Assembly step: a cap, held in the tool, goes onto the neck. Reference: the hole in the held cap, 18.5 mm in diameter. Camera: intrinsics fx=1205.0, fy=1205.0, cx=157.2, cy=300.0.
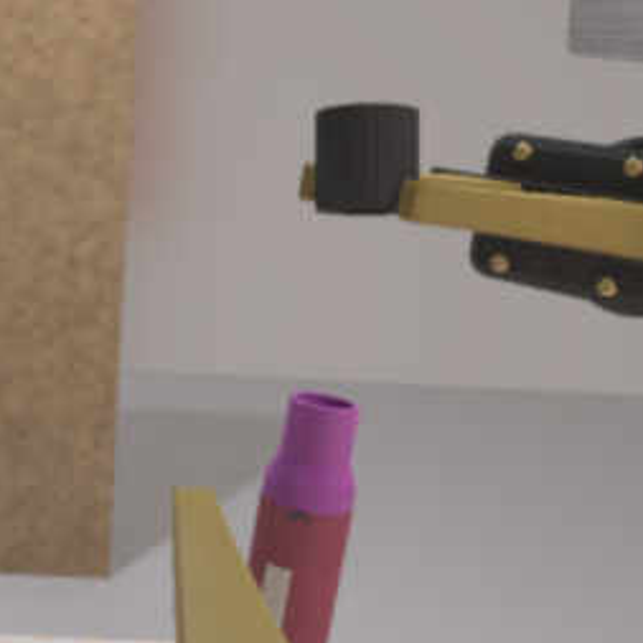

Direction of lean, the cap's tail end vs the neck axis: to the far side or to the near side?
far side
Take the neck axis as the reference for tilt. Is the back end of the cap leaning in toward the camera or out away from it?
away
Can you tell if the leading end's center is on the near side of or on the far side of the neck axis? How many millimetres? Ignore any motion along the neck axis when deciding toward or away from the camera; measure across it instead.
Unclear from this view: probably between 9.0 mm to the near side and 4.0 mm to the far side. I'd look again from closer, or from another side.
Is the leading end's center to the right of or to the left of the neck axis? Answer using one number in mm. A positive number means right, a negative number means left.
1.4
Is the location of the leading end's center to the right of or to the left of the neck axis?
right
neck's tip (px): (325, 400)
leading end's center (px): (366, 211)
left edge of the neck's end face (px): (289, 393)
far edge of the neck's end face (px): (326, 394)
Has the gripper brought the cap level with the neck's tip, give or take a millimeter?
no
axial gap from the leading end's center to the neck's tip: 45.5 mm
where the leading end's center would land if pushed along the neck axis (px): (331, 402)
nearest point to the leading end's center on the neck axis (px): (360, 210)
